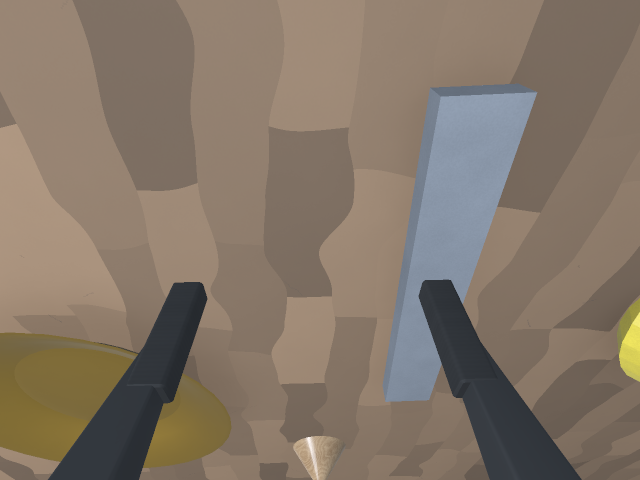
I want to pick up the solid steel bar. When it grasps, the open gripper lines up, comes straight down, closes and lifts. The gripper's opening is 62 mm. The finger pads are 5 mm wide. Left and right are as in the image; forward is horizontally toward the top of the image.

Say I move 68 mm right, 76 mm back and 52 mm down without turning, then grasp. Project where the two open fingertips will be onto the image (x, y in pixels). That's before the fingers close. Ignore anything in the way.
(380, 313) and (489, 312)

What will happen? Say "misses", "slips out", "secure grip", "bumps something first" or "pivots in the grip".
misses
